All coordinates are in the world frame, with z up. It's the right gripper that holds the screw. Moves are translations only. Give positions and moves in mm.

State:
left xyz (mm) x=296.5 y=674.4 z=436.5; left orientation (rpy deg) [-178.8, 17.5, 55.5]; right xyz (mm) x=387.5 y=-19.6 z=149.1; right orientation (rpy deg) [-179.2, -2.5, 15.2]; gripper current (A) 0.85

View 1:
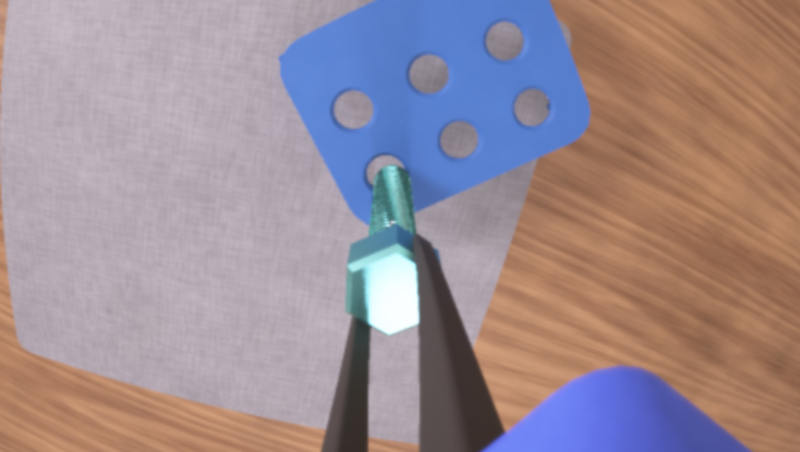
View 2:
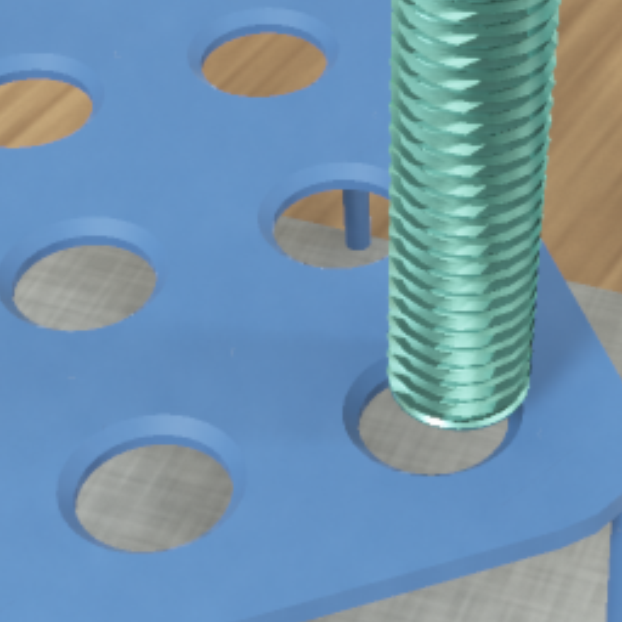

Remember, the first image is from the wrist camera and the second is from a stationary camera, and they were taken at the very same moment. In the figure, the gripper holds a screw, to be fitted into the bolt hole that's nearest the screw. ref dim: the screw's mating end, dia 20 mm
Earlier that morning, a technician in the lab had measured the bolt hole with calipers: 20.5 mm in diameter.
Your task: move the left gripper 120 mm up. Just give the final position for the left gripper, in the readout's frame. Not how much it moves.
x=296.5 y=674.4 z=556.5
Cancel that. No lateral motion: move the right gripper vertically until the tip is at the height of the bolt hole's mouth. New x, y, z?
x=387.5 y=-19.6 z=146.9
